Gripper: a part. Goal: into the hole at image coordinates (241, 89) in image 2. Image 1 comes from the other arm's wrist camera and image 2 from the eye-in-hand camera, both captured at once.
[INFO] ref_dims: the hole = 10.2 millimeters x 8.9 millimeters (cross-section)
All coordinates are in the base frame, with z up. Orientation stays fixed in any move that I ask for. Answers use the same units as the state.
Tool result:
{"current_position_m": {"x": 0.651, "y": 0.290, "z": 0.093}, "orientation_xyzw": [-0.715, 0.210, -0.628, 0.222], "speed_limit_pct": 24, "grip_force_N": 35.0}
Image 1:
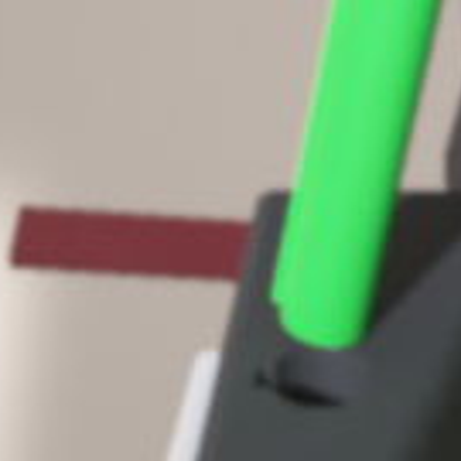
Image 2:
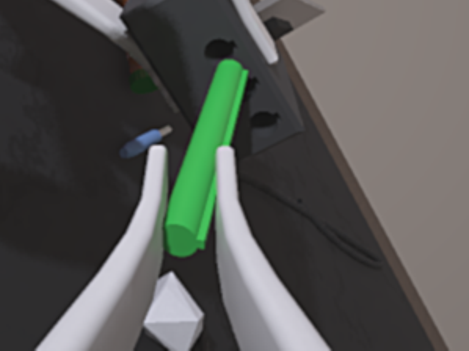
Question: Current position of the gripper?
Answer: {"x": 0.651, "y": 0.290, "z": 0.093}
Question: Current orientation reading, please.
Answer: [-0.715, 0.210, -0.628, 0.222]
